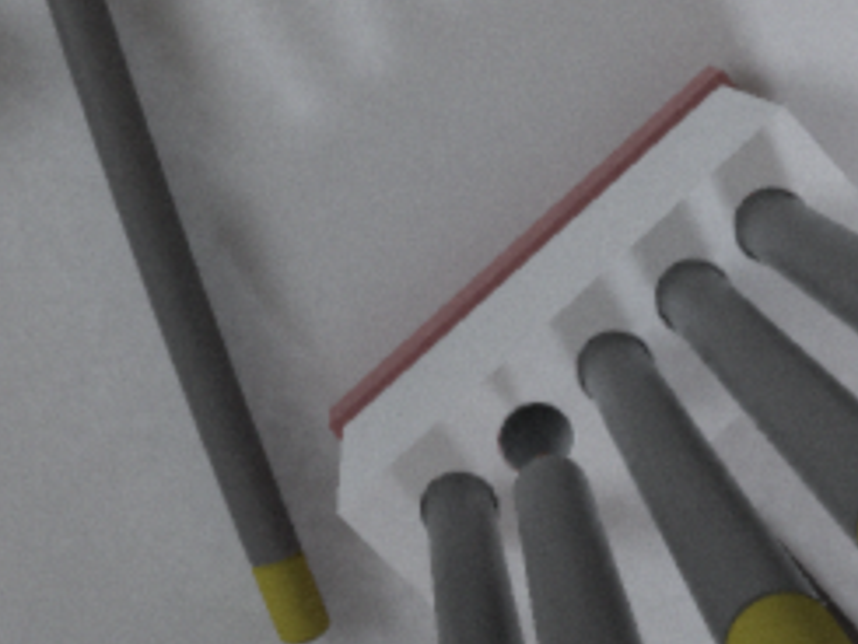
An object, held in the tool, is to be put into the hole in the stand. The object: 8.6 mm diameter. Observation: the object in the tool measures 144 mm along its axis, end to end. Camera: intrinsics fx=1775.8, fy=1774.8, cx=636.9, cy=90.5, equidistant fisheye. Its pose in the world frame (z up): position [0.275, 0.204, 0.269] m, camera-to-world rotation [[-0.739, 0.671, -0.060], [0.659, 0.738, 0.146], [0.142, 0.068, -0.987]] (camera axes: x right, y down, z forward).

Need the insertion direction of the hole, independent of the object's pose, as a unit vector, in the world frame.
[0.00, 0.00, -1.00]
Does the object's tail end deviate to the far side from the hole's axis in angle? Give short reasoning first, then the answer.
Leading end at (542, 454)
50 mm back along its center line: (573, 579)
If it were straight, that would be at (591, 595)
The difference has a component of 20.6 px to the near side
At about 9.83 px/mm, that's 20.6 / 9.83 = 2.1 mm
Its tail end leans asin(2.1 / 50) = 2° that way, so its leading end points to the far side
Final answer: No
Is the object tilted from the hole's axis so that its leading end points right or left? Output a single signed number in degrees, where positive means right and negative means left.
1
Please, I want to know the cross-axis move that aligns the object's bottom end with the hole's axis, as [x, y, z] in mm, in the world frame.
[0.1, 0.1, 0.0]
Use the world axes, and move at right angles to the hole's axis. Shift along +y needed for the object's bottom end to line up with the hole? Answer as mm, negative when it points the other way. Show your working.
Move right ≈ 0.0 mm, along [-0.91, 0.41, 0.00]
Move to the far side ≈ 0.1 mm, along [0.41, 0.91, 0.00]
y: 0.0 × 0.41 + 0.1 × 0.91 = 0.1 mm
Final answer: 0.1
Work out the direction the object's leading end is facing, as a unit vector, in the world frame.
[0.00, 0.05, -1.00]
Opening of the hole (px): (537, 439)
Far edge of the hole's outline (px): (548, 473)
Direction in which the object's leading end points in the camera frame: [-0.11, -0.03, 0.99]
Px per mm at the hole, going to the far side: 7.6
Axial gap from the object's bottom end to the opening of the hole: 7.6 mm
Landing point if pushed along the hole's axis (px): (537, 438)
